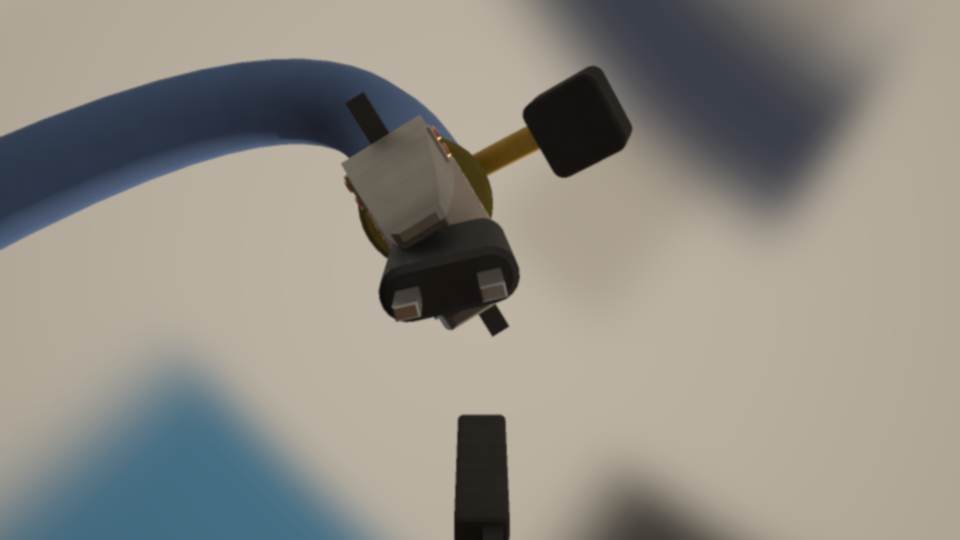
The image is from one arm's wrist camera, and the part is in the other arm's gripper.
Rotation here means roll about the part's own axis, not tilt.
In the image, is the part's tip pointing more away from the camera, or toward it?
Toward
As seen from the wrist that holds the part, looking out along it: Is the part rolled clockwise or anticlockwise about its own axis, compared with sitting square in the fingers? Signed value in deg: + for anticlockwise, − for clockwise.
18
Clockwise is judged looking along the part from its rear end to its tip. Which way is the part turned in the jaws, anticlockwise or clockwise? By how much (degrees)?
Anticlockwise, 18°
